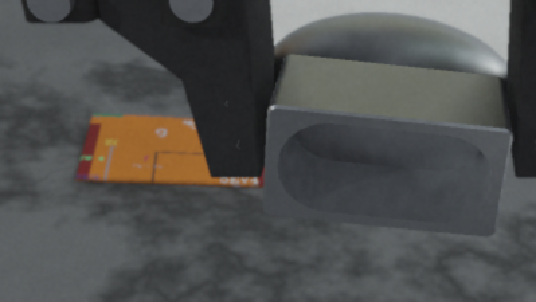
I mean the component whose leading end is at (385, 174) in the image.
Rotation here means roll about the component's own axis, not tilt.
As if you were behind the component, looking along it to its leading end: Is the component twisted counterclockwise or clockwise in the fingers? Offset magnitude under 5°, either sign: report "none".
counterclockwise
